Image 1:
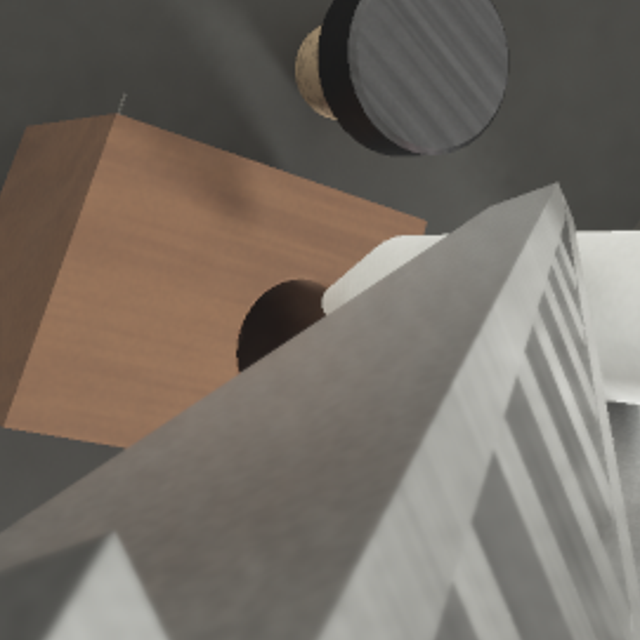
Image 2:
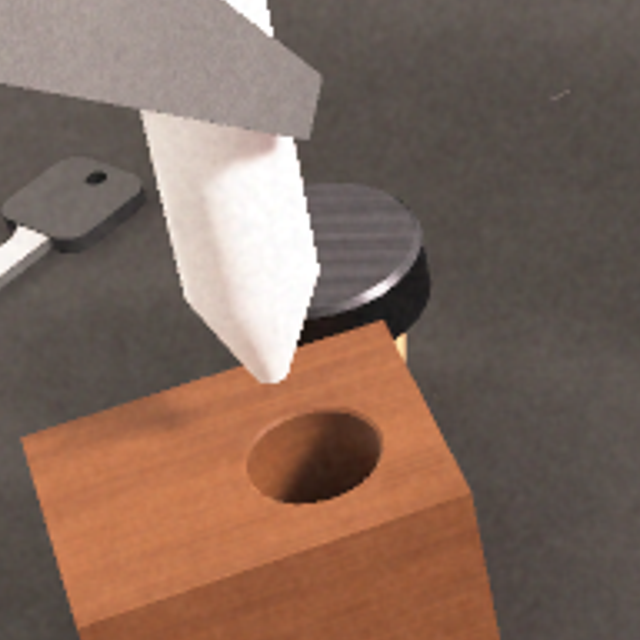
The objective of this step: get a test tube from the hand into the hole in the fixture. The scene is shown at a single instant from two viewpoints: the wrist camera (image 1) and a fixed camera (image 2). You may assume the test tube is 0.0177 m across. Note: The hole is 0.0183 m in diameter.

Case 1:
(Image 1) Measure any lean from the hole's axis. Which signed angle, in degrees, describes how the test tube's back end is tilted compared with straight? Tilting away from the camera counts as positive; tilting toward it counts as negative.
+2°
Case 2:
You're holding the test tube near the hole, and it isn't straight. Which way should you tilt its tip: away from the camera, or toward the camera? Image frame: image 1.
away
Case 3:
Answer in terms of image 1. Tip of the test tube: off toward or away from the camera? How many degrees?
Toward, 2°
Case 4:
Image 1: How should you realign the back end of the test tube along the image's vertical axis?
Tilt it down
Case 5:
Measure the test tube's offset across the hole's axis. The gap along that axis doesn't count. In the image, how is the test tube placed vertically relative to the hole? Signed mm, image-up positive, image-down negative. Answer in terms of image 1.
+6.5 mm
